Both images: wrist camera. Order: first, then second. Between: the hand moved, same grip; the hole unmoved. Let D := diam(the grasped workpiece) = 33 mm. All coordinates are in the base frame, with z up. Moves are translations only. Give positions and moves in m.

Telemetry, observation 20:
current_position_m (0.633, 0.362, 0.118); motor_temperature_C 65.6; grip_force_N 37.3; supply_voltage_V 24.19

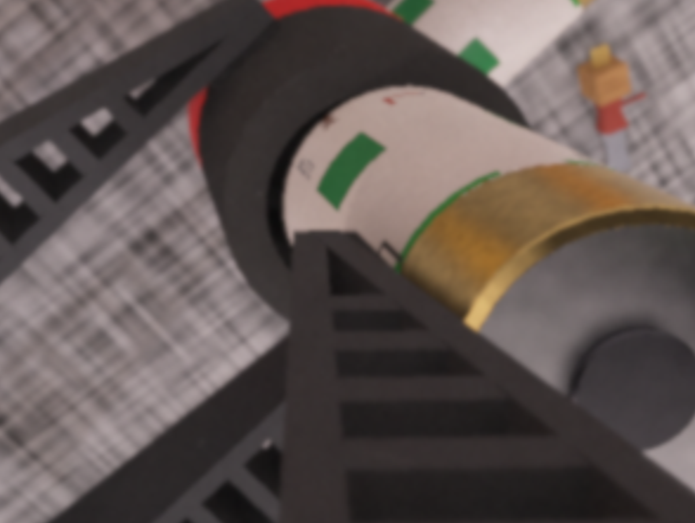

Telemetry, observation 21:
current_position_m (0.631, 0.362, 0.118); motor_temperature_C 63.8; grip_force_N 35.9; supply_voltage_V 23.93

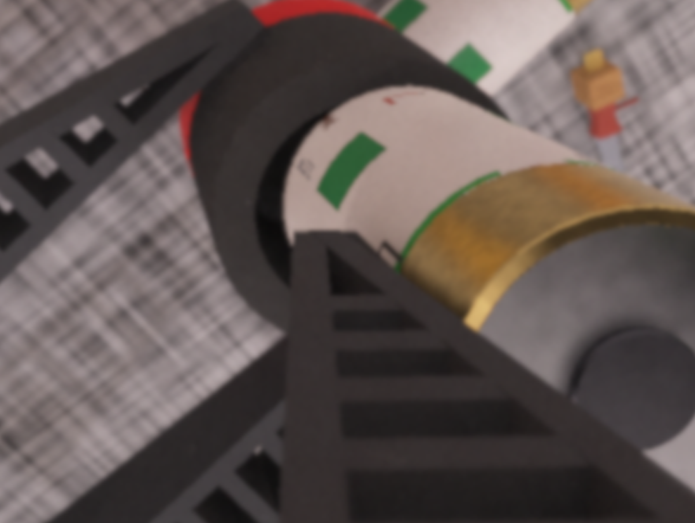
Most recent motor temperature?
63.8 C
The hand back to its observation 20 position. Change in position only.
(0.002, 0.000, 0.000)
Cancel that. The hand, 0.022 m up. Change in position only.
(0.000, 0.000, 0.022)
